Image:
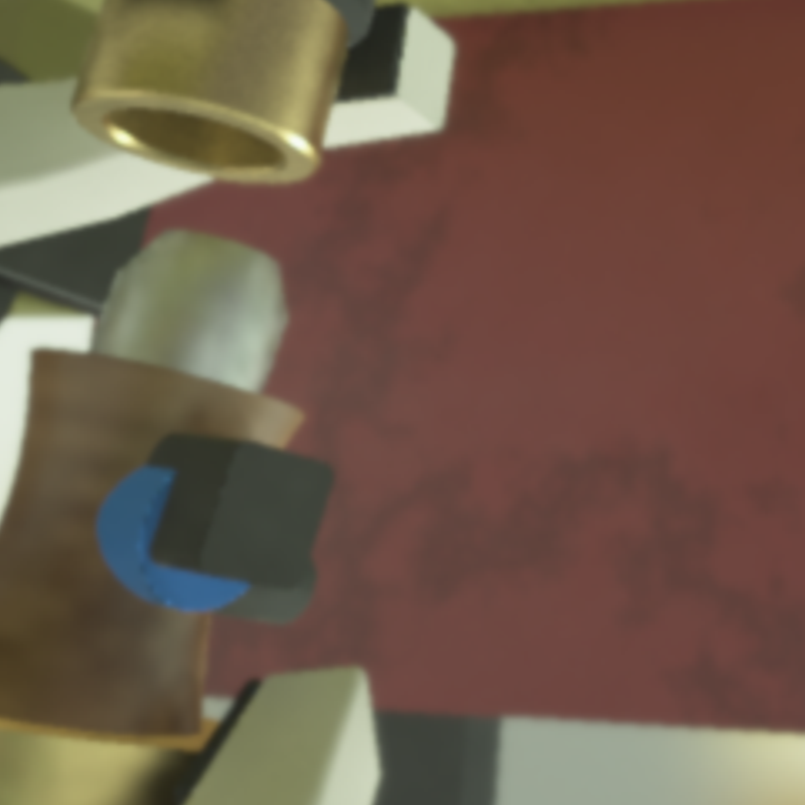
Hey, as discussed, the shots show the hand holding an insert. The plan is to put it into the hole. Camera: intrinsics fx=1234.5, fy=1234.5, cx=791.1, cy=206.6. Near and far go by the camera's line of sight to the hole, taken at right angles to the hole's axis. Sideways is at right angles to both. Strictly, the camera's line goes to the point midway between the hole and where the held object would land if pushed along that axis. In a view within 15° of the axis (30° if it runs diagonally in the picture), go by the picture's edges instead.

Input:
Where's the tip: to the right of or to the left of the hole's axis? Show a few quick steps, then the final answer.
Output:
Tip at (221, 250), hole at (197, 143)
Gap along the axis ≈ 8.7 mm
Pushed straight in, it lands at (244, 162)
Its miss has a component of 50.4 px to the right
Scale that way ≈ 11.93 px/mm
Offset = 50.4 / 11.93 = 4.2 mm
Final answer: Right

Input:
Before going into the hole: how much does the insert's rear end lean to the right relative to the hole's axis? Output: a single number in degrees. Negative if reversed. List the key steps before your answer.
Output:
Tip at (221, 250)
30 mm back along its center line: (97, 588)
If it were straight, that would be at (131, 592)
The difference has a component of 34.6 px to the left
At about 13.36 px/mm, that's 34.6 / 13.36 = 2.6 mm
Its rear end leans asin(2.6 / 30) = 5° that way, so its tip points to the right
Final answer: -5
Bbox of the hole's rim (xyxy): [107, 109, 283, 172]
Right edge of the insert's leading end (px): (277, 267)
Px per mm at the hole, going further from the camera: 3.3
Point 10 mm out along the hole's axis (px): (168, 247)
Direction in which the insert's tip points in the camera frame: [0.18, -0.92, 0.35]
